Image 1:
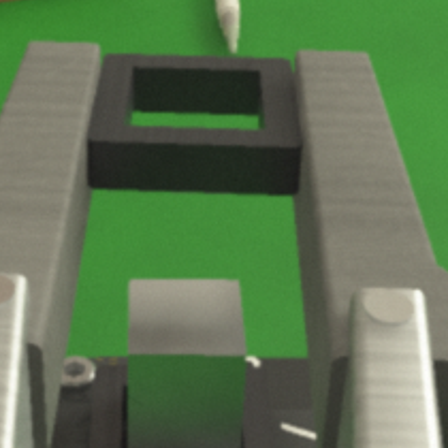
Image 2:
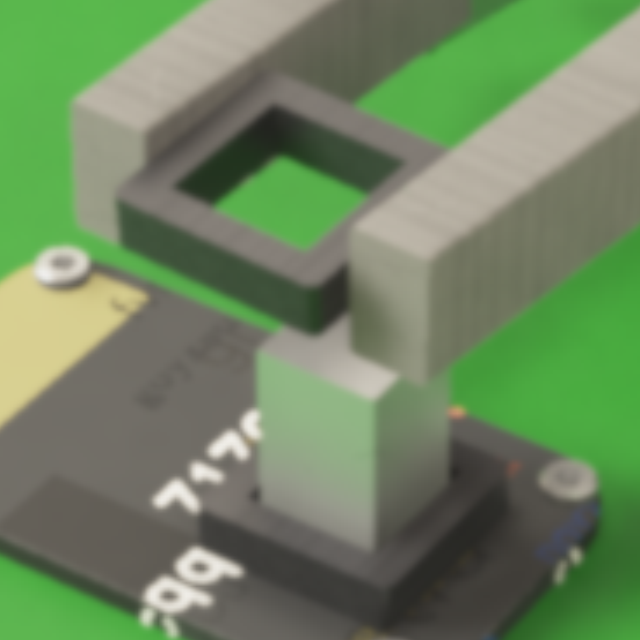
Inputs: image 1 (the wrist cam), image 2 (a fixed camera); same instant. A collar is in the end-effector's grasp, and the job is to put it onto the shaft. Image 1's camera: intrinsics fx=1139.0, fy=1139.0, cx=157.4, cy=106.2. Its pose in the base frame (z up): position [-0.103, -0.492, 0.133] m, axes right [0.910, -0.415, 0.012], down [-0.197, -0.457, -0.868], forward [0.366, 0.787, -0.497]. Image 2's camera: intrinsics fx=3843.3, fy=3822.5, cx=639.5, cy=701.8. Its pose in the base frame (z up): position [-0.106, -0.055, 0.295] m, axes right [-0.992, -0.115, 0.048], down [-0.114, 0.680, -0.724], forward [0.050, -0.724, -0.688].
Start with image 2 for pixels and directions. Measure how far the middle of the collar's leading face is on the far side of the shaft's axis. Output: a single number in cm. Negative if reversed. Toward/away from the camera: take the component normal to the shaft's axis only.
-0.78
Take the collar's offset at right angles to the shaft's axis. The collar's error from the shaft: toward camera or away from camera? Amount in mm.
Toward camera, 7.8 mm.
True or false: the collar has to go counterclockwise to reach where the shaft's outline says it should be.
True.
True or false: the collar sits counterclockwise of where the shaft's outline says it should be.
False.
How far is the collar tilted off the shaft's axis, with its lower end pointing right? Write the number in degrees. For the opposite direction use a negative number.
1.9
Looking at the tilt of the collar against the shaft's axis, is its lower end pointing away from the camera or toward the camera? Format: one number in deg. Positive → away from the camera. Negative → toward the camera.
2.8
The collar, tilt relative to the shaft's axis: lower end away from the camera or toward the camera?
Away
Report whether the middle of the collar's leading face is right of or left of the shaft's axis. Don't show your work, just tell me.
Left
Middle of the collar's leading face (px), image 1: (194,143)
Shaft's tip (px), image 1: (185,315)
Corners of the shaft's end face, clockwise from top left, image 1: (129,279), (238,280), (246,354), (127,354)
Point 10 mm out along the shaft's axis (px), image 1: (187,256)
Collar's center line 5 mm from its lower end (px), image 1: (195,110)
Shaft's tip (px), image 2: (354,339)
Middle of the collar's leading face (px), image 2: (292,227)
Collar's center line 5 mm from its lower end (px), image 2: (290,190)
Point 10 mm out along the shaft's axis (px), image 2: (354,266)
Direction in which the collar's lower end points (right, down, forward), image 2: [-0.02, 0.69, 0.72]
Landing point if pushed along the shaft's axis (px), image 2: (295,383)
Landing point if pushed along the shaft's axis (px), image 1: (190,268)
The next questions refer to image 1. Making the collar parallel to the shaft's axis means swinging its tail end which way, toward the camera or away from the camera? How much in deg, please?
Toward, 3.3 deg
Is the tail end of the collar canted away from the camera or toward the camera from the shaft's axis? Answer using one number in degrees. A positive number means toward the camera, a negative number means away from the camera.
-3.3
